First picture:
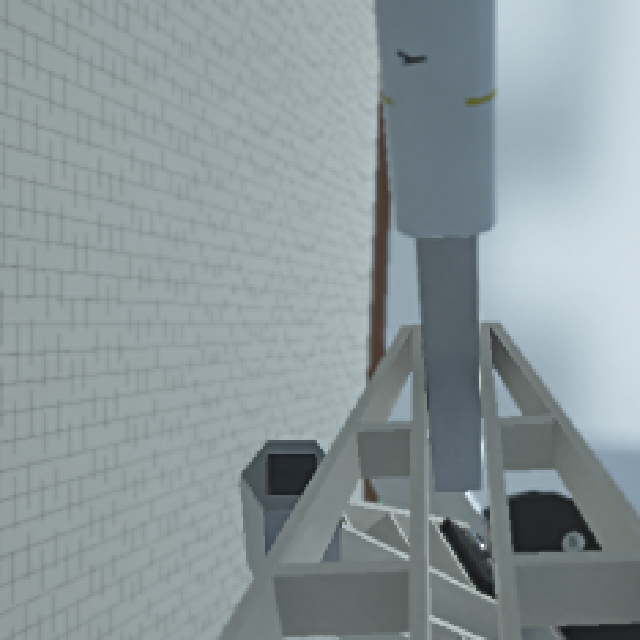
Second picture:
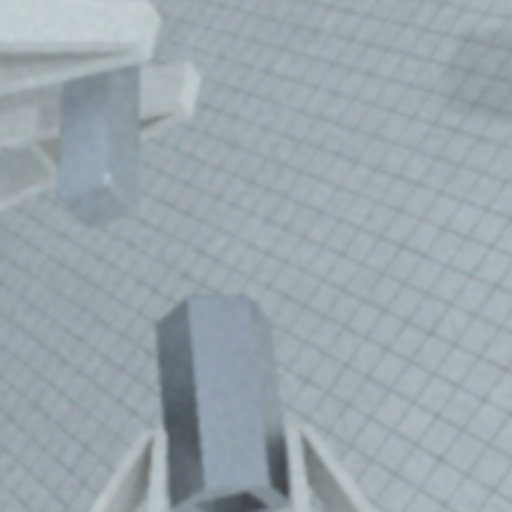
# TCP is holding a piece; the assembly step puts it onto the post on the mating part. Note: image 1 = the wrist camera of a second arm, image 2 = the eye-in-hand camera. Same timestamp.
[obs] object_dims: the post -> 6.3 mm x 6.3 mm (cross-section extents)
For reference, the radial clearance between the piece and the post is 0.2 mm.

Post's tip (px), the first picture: (457, 474)
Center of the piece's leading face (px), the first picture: (291, 474)
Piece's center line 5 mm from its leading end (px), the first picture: (291, 495)
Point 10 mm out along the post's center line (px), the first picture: (459, 518)
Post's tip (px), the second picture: (98, 207)
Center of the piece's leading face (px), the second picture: (213, 319)
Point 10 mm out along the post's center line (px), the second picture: (96, 286)
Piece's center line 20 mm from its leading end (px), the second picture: (228, 478)
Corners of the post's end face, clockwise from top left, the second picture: (62, 200), (106, 183), (133, 214), (90, 230)
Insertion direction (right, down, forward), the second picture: [-0.02, -0.90, 0.43]
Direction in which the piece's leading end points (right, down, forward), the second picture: [-0.09, -0.94, 0.34]
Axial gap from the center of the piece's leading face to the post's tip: 1 mm
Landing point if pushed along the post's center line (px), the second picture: (212, 312)
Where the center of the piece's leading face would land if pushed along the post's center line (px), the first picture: (290, 469)
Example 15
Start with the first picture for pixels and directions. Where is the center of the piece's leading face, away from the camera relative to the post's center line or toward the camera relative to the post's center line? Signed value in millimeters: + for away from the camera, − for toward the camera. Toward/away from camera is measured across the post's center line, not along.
5
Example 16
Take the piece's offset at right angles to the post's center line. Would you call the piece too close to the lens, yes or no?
No
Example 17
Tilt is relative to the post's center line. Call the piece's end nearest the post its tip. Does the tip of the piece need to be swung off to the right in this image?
No.
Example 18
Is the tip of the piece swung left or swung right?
It's swung right.
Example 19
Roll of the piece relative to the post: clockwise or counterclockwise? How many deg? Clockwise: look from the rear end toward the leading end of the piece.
Clockwise, 1.8 degrees
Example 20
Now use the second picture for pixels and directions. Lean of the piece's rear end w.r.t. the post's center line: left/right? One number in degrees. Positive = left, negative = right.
-4.1
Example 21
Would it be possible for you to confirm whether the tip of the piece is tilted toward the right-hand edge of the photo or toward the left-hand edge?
It is tilted toward the left-hand edge.
